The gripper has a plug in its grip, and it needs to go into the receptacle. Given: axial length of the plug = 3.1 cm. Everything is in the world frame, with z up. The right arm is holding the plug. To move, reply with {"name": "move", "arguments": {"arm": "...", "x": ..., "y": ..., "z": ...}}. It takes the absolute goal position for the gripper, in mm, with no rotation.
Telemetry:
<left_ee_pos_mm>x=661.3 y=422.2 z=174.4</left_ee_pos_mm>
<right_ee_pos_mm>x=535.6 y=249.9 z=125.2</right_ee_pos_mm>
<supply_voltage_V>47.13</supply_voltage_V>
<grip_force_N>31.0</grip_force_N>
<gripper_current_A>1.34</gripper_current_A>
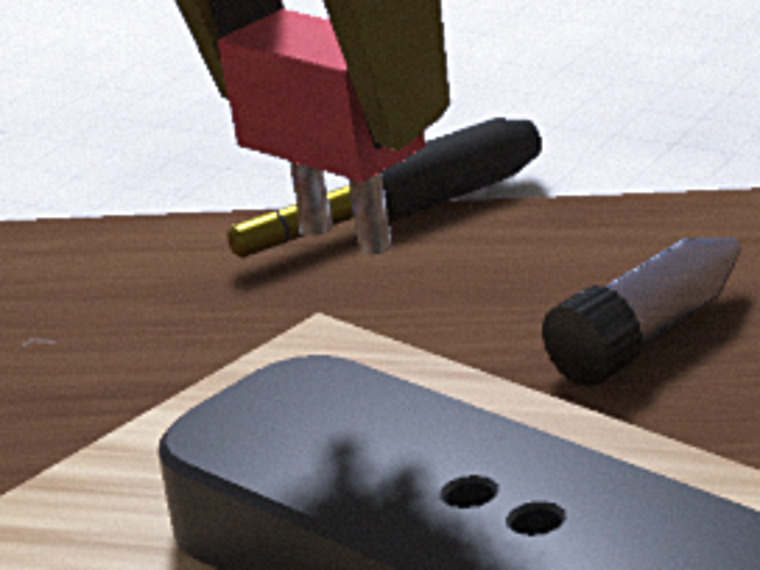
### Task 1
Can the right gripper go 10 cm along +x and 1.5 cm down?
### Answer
{"name": "move", "arguments": {"arm": "right", "x": 635.6, "y": 249.9, "z": 110.2}}
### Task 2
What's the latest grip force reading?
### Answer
31.0 N
